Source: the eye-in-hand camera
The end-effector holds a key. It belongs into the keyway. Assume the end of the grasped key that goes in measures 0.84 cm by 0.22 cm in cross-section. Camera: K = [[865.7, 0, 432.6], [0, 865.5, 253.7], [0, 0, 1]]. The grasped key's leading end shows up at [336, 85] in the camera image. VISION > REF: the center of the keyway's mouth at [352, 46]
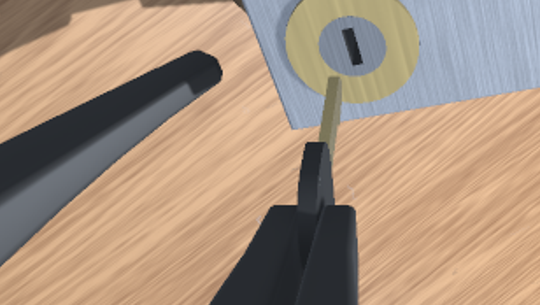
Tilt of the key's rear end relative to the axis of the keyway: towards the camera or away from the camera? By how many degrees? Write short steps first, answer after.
If it were straight, the key would be seen about 33° from end-on
It's seen about 33° from end-on
Its rear end leans 33 - 33 = 0°
So: 0°

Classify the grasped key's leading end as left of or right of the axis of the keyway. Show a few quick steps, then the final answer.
Leading end at [336, 85], keyway at [352, 46]
Gap along the axis ≈ 8.8 mm
Pushed straight in, it lands at [340, 63]
Its miss has a component of 10.1 px left
Scale that way ≈ 4.69 px/mm
Offset = 10.1 / 4.69 = 2.2 mm
So: Left

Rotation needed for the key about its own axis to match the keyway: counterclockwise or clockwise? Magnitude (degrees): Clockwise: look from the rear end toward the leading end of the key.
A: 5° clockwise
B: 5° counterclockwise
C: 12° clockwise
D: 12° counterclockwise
D

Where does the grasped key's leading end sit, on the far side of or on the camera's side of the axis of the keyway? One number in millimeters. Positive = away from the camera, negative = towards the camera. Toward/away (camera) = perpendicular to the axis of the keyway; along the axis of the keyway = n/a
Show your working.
Leading end at [336, 85], keyway at [352, 46]
Gap along the axis ≈ 8.8 mm
Pushed straight in, it lands at [340, 63]
Its miss has a component of 18.5 px away from the camera
Scale that way ≈ 4.07 px/mm
Offset = 18.5 / 4.07 = 4.5 mm
So: 4.5
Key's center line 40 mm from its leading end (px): [318, 211]
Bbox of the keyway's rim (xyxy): [341, 27, 363, 65]
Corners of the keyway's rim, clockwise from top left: [341, 29], [352, 27], [363, 63], [352, 65]
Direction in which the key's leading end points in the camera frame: [0.00, -0.69, 0.72]
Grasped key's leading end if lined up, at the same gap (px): [349, 69]
